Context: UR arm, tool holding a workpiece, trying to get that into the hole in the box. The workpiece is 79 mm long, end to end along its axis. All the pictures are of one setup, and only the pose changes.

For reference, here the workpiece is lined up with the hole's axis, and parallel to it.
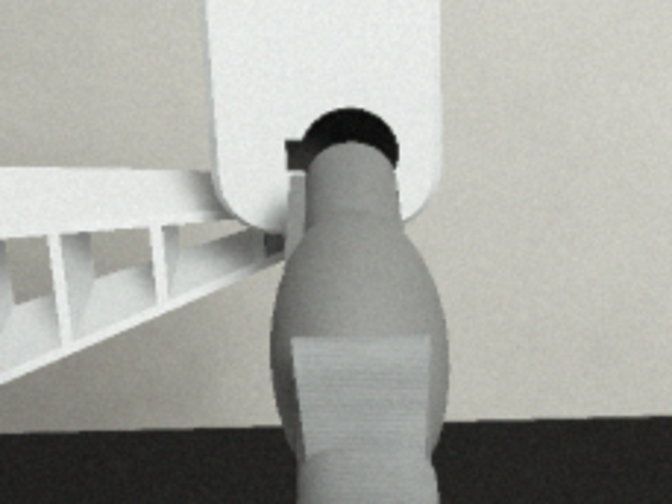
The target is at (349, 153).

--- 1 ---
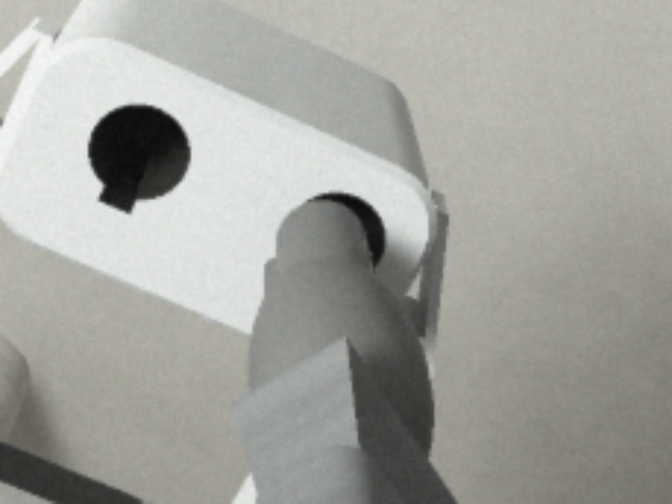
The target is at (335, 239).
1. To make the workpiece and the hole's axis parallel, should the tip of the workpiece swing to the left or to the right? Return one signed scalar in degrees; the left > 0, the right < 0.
-2
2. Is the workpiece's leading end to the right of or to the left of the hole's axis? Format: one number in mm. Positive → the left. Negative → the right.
+1.7
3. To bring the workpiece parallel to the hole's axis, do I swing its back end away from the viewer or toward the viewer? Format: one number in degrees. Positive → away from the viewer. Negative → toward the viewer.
+3
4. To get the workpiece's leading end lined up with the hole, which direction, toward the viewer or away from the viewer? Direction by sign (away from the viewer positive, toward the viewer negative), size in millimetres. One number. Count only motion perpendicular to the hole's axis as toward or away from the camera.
+1.0

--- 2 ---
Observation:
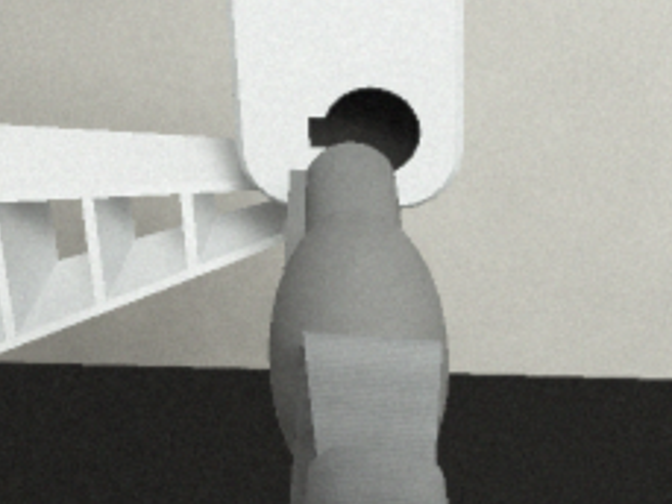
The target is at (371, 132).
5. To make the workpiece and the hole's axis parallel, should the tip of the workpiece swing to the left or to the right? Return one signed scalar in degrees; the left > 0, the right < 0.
-5
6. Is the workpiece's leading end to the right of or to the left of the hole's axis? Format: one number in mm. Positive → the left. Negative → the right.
+1.6
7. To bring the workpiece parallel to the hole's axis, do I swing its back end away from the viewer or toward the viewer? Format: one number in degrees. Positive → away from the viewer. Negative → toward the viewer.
+3
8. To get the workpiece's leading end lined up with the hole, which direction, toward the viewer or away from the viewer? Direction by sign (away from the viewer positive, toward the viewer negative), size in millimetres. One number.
-1.4

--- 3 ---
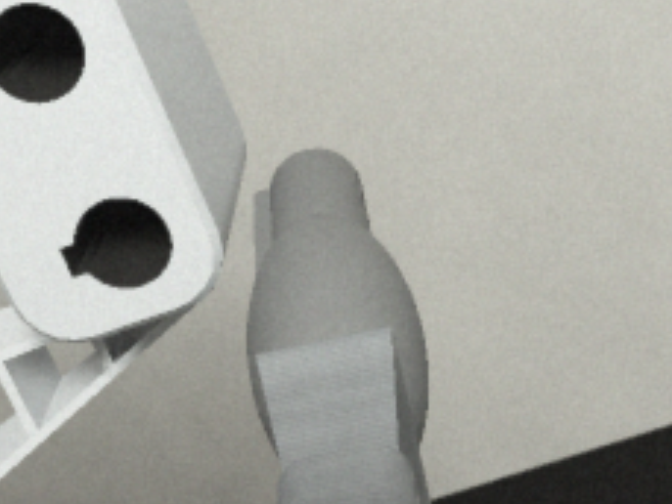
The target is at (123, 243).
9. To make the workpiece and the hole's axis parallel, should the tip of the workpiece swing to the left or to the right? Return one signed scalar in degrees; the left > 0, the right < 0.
-5
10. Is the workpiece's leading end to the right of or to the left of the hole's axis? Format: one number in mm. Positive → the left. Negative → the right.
-20.0
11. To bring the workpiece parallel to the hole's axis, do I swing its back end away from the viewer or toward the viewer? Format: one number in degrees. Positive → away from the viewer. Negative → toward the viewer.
-1
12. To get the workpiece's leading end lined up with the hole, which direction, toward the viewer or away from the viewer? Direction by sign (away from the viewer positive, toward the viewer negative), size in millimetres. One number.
+13.9
